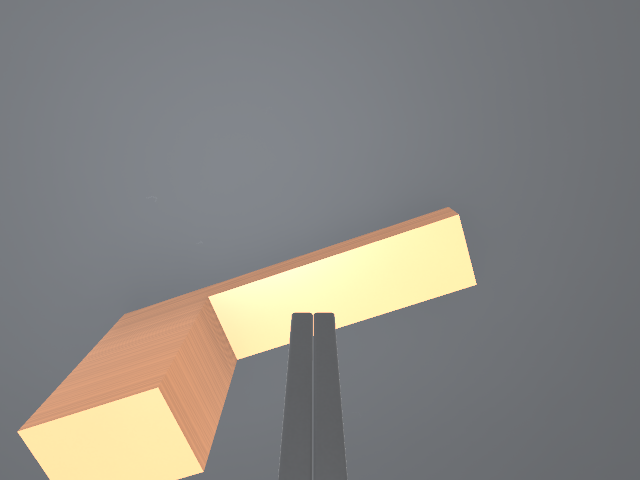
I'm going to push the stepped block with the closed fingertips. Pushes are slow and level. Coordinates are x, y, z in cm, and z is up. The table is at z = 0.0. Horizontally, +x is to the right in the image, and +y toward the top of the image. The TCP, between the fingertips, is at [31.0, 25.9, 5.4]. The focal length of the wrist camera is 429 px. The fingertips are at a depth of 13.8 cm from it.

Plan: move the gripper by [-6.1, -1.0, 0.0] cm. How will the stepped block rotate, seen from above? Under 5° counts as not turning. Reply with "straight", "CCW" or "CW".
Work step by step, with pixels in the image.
The push goes from [313, 331] to [127, 359].
In the image, it goes mostly left.
The center of mass is at [217, 346]. Projected to the push's height, it's at [200, 388].
The push's line passes above the center of mass.
Pushing left, above the center of mass, turns it counterclockwise.
Answer: CCW
